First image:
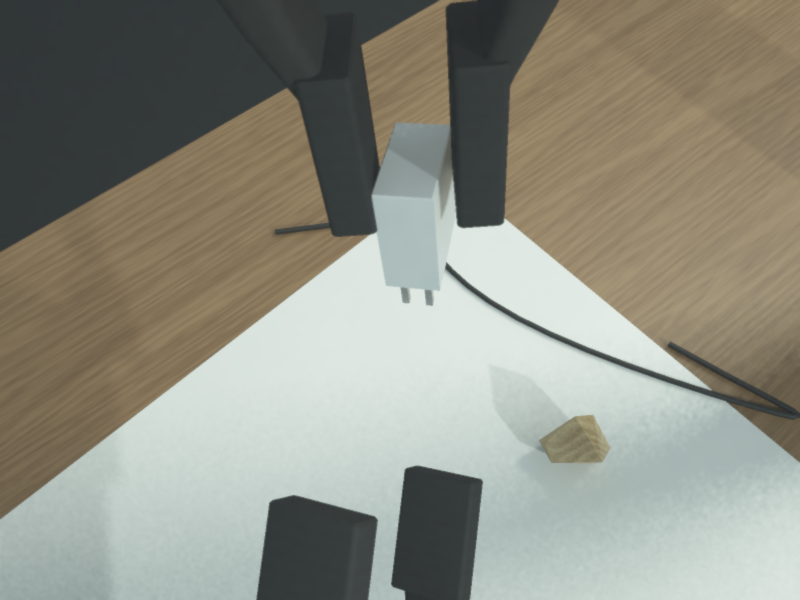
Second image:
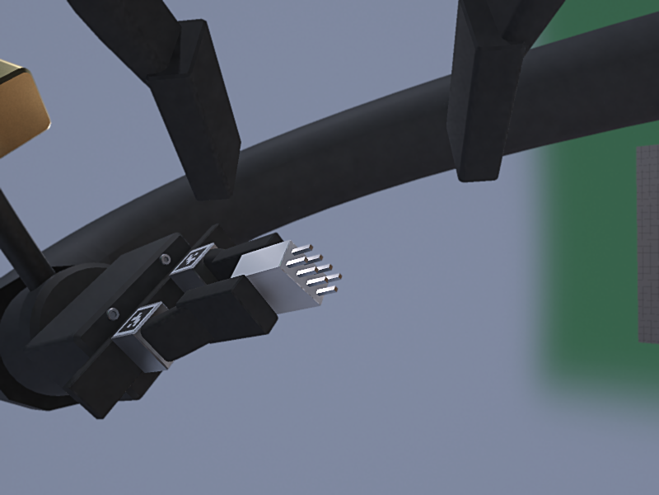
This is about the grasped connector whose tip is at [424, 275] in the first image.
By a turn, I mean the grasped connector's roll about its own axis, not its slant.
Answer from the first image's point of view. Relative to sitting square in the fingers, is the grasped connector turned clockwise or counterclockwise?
Clockwise

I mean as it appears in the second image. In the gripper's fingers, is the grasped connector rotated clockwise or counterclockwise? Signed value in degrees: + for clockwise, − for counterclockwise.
-11

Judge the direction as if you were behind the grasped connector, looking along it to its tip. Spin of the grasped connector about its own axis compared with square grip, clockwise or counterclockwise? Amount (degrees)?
Clockwise, 11°

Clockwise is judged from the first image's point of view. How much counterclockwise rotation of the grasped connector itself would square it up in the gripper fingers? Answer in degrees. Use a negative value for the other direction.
11
